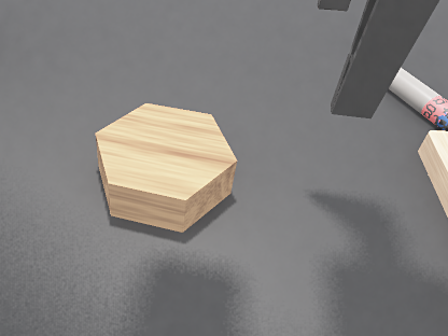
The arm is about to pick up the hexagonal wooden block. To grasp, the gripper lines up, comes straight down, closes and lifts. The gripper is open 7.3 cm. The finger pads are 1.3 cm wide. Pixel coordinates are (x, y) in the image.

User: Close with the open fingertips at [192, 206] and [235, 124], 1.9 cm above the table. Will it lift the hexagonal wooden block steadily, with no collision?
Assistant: No.
